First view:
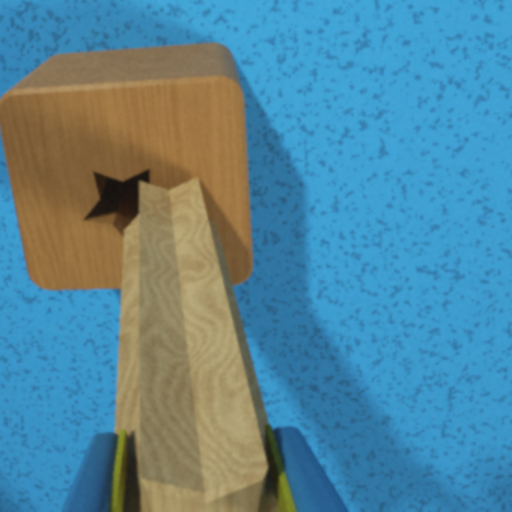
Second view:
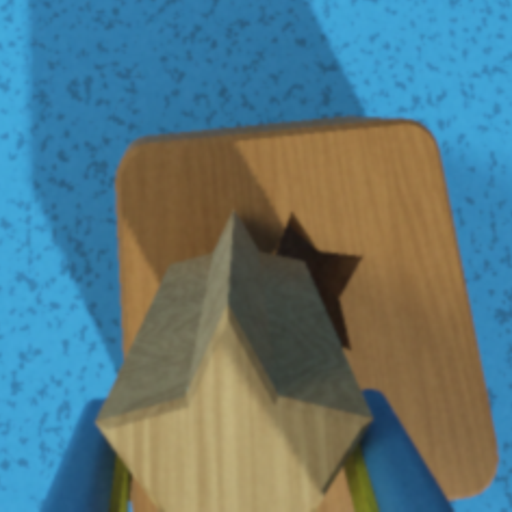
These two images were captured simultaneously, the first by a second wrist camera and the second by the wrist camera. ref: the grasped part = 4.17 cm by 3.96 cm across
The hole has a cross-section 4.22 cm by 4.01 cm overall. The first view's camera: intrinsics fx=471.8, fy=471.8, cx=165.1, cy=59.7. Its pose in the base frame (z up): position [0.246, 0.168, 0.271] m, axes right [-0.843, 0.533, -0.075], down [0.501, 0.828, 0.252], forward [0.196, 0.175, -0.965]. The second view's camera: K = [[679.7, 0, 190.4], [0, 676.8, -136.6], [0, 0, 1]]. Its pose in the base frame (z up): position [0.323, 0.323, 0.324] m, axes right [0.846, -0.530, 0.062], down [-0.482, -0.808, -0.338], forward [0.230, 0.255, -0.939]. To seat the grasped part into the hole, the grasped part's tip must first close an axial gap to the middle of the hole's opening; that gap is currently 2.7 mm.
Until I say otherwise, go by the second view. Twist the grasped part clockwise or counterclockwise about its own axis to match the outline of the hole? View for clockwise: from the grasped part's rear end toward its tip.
counterclockwise
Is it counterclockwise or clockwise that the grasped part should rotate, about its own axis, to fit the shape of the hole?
counterclockwise
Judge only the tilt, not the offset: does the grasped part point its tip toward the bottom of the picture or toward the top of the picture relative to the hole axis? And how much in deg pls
down, 1°
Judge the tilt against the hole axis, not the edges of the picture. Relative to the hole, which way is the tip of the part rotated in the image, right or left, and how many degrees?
Right, 7 degrees
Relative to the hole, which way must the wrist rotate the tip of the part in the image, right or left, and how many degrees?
Left, 7 degrees
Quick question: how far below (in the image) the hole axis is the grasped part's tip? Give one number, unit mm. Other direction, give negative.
-1.3
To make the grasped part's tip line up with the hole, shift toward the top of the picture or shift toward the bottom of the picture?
down
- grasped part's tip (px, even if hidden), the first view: (169, 212)
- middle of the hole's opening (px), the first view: (125, 205)
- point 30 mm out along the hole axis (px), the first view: (113, 246)
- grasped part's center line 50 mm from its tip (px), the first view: (178, 295)
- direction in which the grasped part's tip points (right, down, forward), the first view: [-0.06, -0.26, 0.96]
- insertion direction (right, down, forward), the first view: [0.07, -0.25, 0.96]
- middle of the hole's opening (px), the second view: (301, 288)
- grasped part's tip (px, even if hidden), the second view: (237, 287)
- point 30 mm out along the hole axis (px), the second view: (325, 316)
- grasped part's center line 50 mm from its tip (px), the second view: (237, 336)
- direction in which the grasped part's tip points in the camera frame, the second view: [0.07, 0.35, 0.94]
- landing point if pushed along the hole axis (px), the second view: (236, 285)
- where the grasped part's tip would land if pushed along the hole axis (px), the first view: (170, 209)
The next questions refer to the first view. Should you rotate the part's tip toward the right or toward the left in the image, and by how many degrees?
Toward the right, 7°
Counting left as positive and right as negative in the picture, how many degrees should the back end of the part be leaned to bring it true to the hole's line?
7°
